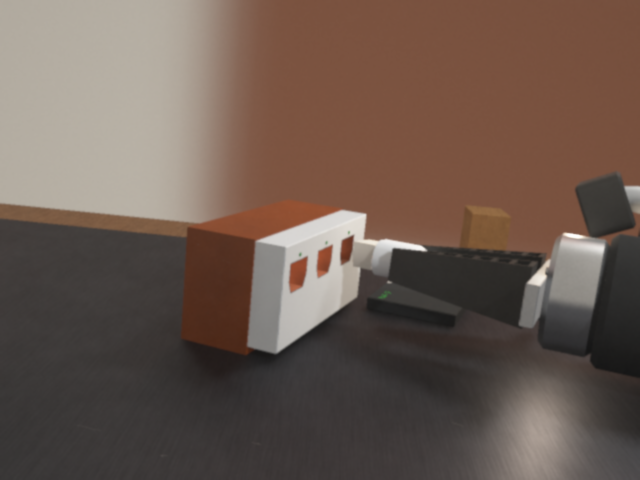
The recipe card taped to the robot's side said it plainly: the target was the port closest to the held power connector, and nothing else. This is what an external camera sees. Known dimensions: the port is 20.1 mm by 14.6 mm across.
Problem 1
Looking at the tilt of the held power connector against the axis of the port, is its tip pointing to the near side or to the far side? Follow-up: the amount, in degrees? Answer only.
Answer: 5.8 degrees to the far side

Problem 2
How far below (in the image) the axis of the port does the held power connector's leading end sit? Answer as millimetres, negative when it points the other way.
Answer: 0

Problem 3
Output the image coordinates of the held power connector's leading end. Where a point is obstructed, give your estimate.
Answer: [359, 252]

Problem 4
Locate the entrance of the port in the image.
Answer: [346, 250]

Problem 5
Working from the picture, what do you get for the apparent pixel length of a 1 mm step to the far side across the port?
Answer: 0.6

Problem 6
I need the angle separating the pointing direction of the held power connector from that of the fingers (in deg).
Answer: 5.8

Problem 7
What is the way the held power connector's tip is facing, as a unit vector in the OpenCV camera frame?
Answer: [-0.87, -0.17, 0.46]

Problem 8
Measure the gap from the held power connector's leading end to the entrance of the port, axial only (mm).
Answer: 7

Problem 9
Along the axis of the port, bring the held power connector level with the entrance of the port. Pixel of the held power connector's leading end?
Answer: [347, 250]

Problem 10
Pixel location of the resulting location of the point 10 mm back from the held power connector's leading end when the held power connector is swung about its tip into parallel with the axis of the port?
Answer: [376, 256]
